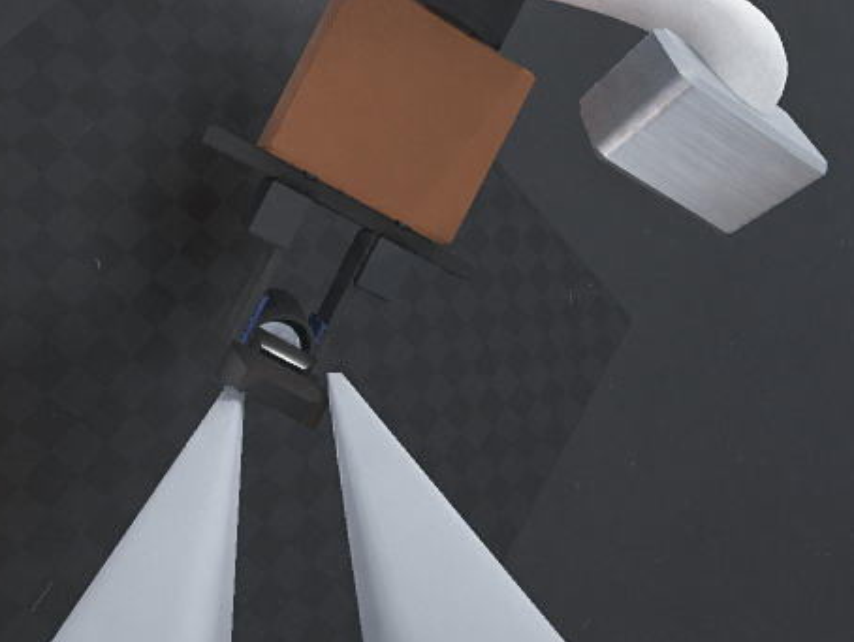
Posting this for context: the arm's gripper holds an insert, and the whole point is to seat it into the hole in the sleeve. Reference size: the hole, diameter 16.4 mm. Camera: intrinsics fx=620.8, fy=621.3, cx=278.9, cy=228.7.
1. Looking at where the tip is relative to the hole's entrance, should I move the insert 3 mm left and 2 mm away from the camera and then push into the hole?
Not yet. That move goes the wrong way. Tilt the insert's back end 5 degrees right and 9 degrees away from the camera, pivoting on its tip. Shift the insert 3 mm right and 2 mm away from the camera. Then guide it straight in.
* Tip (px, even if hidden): [274, 346]
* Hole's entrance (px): [284, 345]
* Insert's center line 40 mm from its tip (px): [274, 391]
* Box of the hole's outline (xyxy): [258, 320, 310, 369]
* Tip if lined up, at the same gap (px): [285, 348]
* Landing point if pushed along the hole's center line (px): [273, 343]
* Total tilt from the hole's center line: 10 degrees
